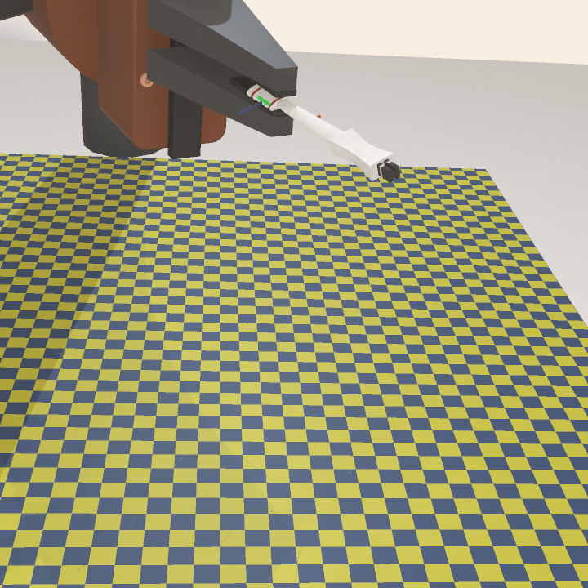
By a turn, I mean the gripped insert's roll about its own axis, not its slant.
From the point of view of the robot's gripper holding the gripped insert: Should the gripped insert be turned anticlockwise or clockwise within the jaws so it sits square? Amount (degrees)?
18° anticlockwise

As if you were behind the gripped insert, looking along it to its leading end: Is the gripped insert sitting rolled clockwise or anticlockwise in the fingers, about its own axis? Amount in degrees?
18° clockwise

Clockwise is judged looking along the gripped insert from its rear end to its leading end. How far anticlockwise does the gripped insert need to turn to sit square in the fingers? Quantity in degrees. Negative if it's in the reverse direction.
18

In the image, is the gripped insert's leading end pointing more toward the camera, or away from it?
Toward
